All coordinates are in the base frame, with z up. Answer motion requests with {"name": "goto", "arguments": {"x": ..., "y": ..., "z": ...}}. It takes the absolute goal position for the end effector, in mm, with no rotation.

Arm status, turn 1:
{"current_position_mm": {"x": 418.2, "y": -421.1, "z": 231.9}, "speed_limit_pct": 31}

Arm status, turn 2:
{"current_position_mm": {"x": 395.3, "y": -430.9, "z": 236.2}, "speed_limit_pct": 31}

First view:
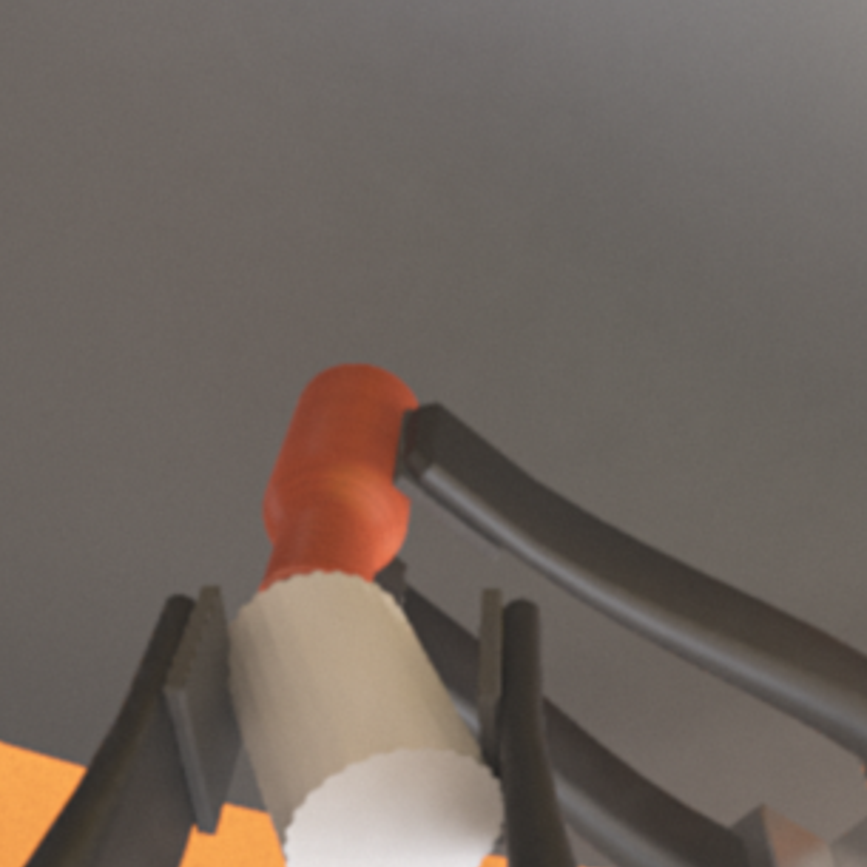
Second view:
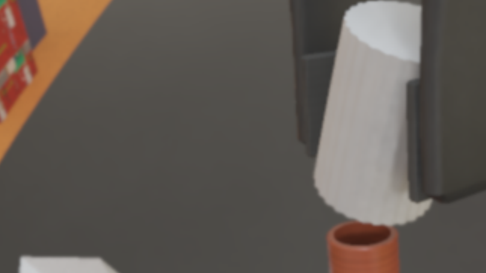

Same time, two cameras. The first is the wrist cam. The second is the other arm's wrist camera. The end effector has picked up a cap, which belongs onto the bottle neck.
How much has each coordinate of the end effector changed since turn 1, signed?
{"x": -22.9, "y": -9.8, "z": 4.3}

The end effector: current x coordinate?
395.3 mm

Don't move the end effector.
{"name": "goto", "arguments": {"x": 395.3, "y": -430.9, "z": 236.2}}
